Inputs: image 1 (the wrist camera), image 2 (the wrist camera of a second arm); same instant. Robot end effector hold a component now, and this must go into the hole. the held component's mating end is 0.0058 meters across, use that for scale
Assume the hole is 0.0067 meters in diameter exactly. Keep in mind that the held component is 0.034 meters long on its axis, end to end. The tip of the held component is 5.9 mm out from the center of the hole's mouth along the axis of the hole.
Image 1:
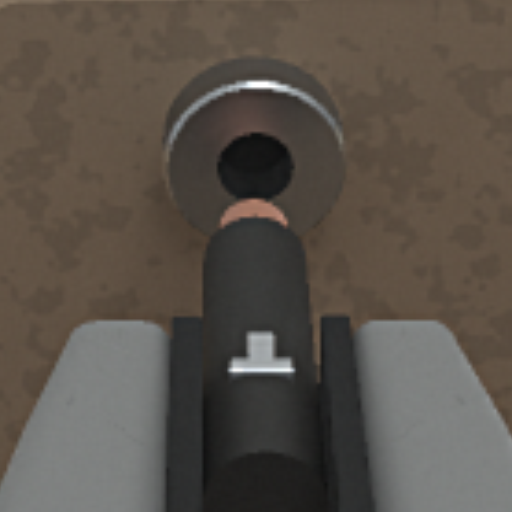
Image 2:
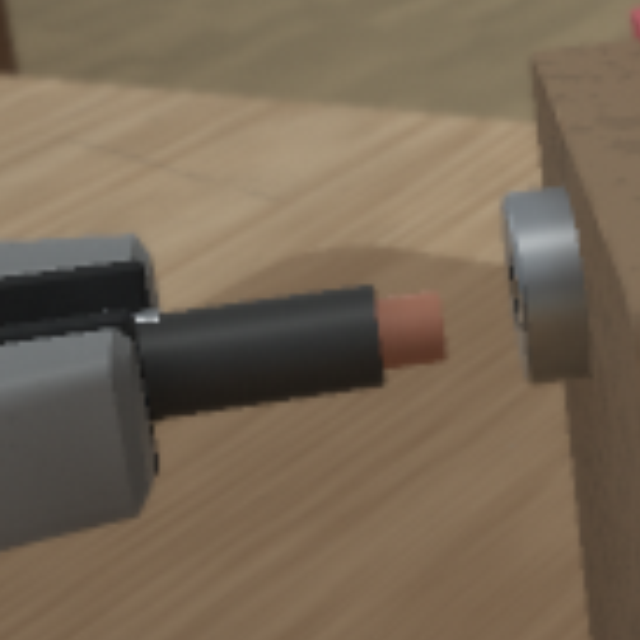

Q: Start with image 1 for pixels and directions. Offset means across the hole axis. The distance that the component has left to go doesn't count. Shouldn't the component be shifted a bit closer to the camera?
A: Yes
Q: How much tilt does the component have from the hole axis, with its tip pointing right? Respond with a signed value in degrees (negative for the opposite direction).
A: 1
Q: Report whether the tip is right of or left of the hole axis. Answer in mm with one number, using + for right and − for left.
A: -0.7
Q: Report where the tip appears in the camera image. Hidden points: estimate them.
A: [253, 229]
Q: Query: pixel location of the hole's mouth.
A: [255, 167]
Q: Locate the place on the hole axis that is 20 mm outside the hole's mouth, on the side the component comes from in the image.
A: [268, 300]
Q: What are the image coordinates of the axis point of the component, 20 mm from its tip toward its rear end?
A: [259, 375]
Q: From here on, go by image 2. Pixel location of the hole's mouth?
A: [514, 290]
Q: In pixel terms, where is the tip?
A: [443, 325]
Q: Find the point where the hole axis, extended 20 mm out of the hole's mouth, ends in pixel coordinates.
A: [259, 328]
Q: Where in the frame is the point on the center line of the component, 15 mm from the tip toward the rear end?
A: [251, 353]
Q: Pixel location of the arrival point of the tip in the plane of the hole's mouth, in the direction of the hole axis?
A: [516, 314]
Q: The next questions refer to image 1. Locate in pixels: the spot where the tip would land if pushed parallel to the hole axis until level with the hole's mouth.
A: [250, 192]
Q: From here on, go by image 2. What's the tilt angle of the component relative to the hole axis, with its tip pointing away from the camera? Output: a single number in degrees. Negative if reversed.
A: -1
